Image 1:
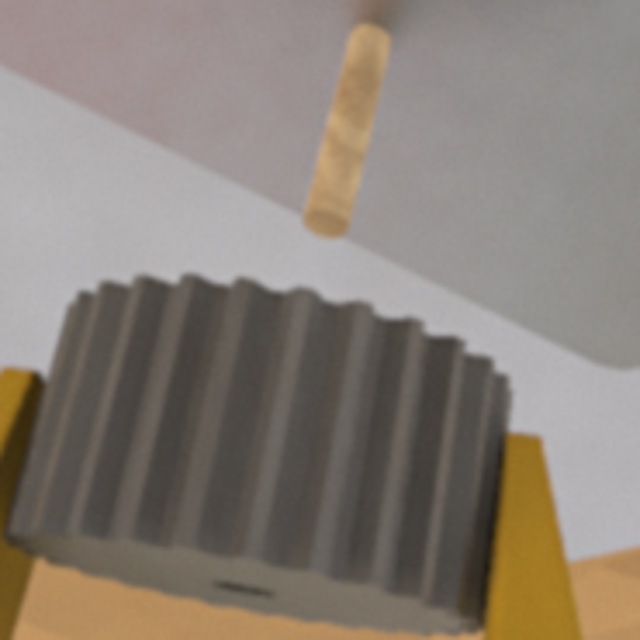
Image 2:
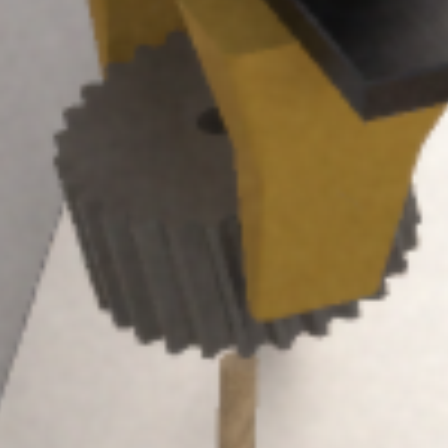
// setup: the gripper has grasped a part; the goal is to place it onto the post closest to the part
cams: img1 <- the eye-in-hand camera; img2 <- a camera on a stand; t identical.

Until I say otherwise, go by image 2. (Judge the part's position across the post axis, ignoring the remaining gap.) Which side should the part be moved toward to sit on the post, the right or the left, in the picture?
left

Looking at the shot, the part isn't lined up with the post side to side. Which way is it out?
Right

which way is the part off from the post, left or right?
right

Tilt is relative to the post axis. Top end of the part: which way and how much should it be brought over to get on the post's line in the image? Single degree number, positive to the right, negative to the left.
13.5°

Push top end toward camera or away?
away

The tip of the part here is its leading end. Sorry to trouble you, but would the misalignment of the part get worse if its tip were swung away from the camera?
Yes

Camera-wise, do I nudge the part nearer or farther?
nearer

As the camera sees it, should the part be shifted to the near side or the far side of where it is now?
the near side

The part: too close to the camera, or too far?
Too far
